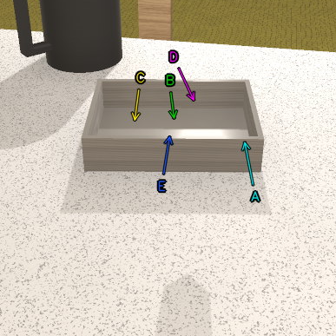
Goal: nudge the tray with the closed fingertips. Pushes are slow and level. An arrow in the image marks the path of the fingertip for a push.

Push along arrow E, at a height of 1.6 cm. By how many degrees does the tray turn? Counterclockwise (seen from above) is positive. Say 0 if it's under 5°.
0
